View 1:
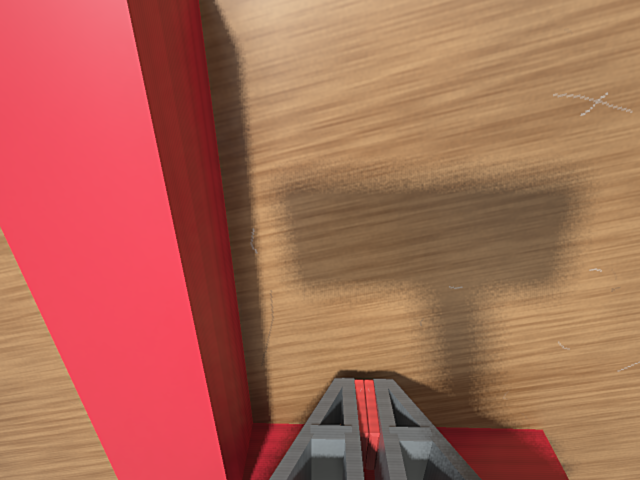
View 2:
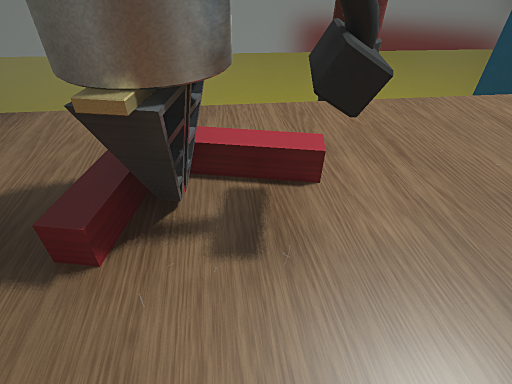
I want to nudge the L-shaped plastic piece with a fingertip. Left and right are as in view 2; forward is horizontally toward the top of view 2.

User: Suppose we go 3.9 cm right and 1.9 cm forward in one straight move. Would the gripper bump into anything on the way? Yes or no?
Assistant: Yes
